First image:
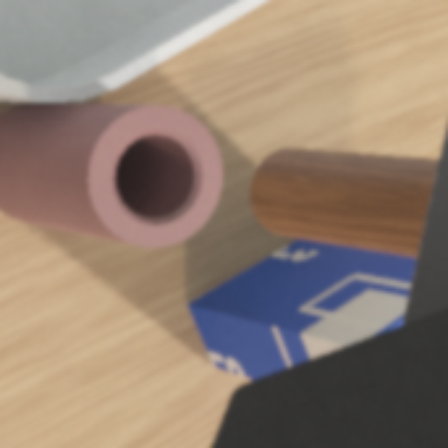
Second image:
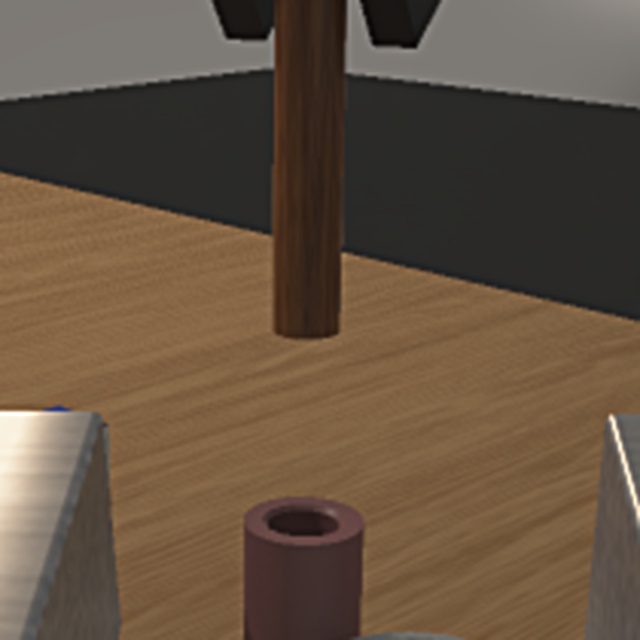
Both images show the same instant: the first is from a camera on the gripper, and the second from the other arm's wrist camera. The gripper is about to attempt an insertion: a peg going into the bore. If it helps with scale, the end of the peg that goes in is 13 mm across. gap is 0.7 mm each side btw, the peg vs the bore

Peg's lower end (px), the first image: x=289, y=191
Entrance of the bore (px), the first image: x=158, y=176
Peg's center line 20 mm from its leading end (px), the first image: x=371, y=201
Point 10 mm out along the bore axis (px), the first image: x=187, y=180
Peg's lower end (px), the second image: x=306, y=330
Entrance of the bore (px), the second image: x=303, y=520
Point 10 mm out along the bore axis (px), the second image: x=304, y=473
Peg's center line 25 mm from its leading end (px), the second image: x=308, y=201
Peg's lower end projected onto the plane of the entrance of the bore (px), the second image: x=302, y=520
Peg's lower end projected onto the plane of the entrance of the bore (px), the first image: x=159, y=176
